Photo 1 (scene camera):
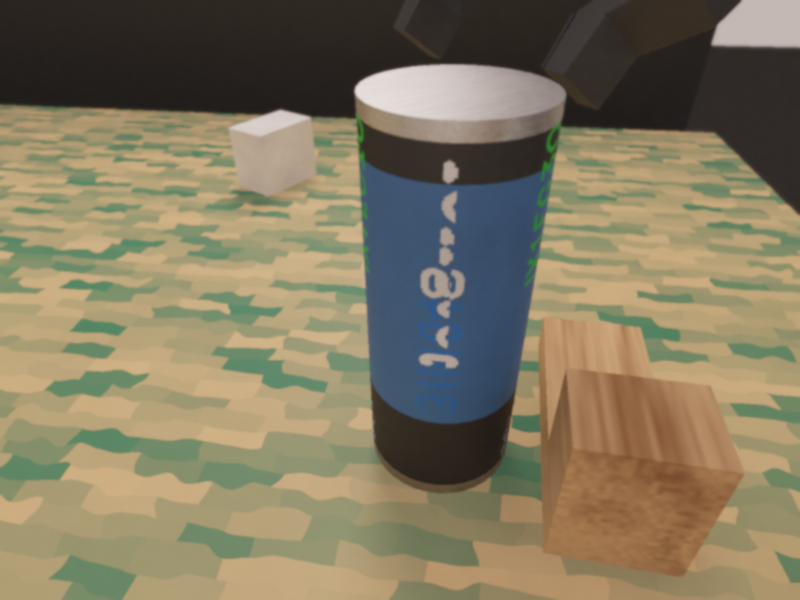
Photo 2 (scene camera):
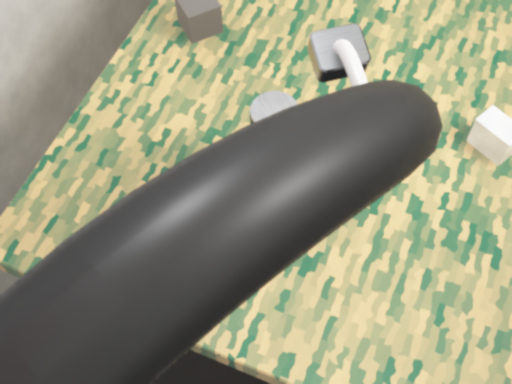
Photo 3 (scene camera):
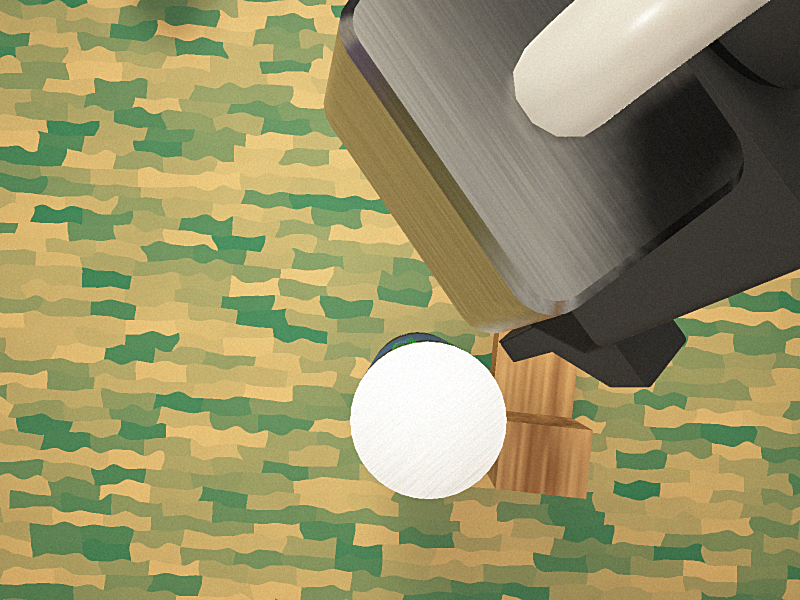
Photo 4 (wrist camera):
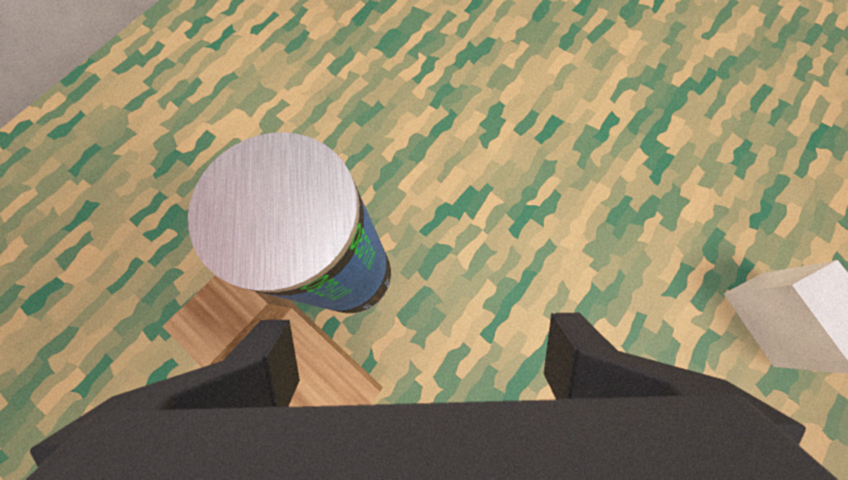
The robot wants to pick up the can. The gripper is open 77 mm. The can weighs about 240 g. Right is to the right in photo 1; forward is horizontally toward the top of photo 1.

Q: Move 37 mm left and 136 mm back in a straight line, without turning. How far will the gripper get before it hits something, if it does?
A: About 13 mm
